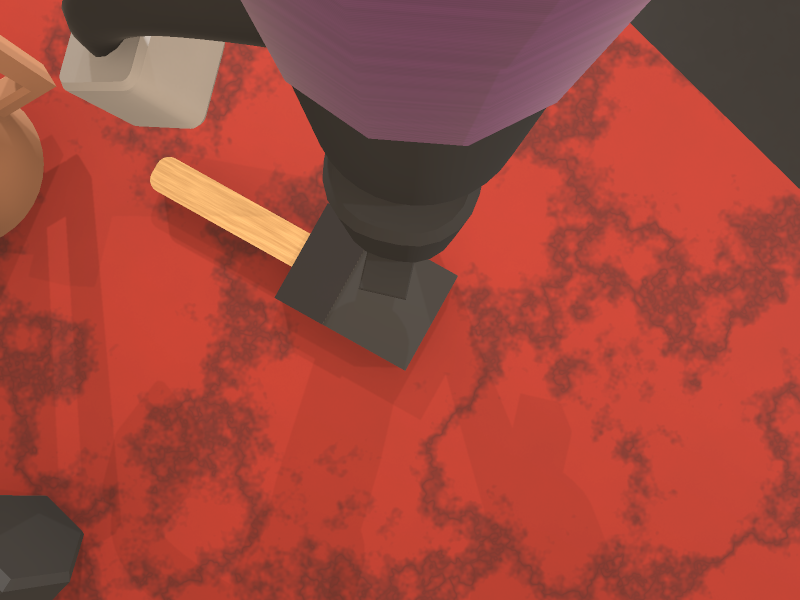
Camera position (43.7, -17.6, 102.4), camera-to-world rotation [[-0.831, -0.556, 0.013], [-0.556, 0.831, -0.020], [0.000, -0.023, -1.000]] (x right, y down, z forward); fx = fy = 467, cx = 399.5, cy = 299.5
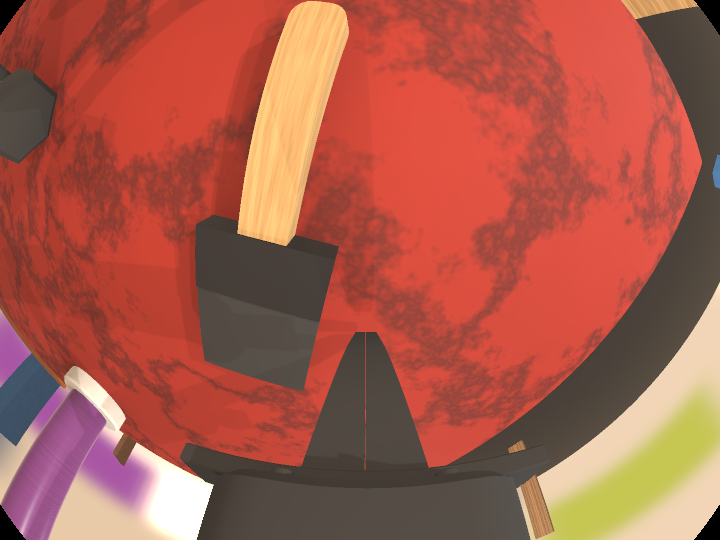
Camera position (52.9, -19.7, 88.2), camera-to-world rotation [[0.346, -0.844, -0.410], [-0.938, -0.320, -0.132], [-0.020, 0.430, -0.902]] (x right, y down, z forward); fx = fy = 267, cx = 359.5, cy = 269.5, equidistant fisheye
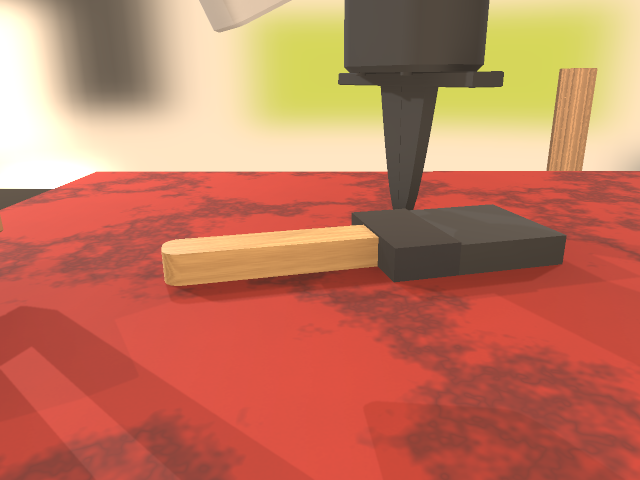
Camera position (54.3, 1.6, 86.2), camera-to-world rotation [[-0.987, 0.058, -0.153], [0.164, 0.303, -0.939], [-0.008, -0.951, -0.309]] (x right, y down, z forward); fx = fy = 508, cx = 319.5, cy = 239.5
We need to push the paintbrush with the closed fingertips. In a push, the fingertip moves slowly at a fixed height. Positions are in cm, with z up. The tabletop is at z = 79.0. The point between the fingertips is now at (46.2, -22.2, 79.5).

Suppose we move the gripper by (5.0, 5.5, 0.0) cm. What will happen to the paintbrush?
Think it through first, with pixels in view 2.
The push goes from (365, 336) to (265, 173).
In view 2, it goes mostly up.
The center of mass is at (263, 257).
The push's line passes right of the center of mass.
Pushing up, right of the center of mass, turns it counterclockwise.
Answer: It slides, and turns counterclockwise by about 25° (seen from above).
